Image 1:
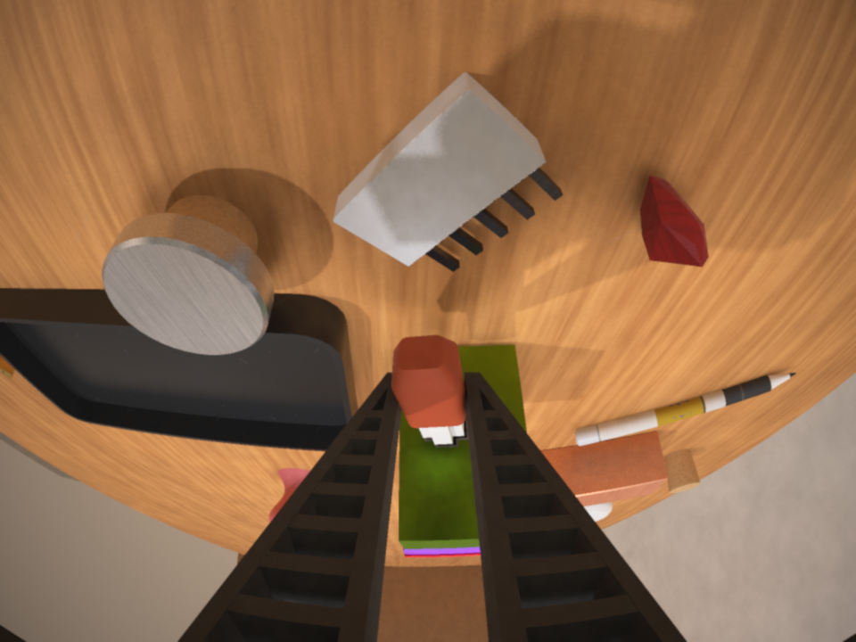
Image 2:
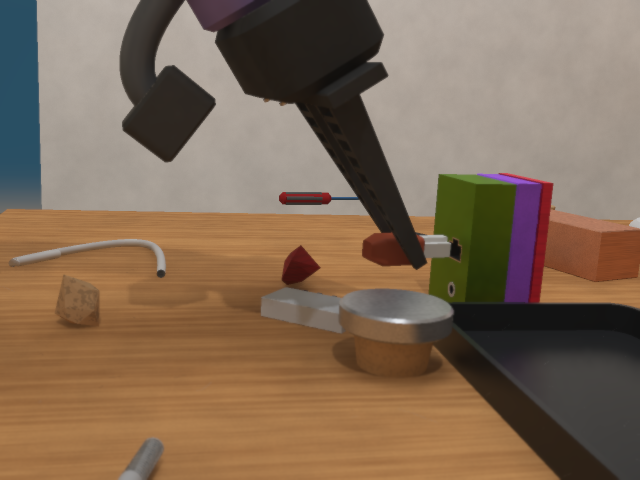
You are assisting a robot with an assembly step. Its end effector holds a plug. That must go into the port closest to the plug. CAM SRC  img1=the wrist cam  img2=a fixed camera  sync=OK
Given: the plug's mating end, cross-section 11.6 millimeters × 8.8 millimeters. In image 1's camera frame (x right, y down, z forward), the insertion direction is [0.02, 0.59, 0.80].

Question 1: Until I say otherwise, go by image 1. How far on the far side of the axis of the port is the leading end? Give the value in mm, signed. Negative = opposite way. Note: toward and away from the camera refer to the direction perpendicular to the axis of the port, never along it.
-2.3

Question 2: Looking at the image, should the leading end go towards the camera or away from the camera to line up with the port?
away

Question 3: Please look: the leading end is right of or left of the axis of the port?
left

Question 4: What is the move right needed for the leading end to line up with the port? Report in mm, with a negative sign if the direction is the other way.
+0.8

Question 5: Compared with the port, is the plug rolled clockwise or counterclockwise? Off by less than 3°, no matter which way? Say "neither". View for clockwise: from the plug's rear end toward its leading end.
neither

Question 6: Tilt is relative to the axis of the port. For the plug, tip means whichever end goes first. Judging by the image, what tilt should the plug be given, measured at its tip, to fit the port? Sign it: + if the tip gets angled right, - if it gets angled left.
-7°

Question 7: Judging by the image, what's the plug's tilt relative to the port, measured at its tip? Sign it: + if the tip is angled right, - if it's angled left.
7°

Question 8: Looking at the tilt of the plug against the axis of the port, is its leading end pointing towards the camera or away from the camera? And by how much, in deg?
0°
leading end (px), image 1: (443, 426)
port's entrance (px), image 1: (446, 427)
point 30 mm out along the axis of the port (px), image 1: (447, 380)
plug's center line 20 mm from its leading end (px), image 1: (434, 396)
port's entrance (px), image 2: (454, 251)
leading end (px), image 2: (443, 247)
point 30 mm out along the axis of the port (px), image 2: (396, 252)
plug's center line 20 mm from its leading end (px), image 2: (407, 248)
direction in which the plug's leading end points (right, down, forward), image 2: [0.92, -0.03, 0.39]
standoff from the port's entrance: 6.4 mm
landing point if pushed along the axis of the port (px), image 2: (456, 247)
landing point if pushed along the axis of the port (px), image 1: (443, 434)

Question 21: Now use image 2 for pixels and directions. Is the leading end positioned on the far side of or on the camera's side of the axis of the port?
camera's side
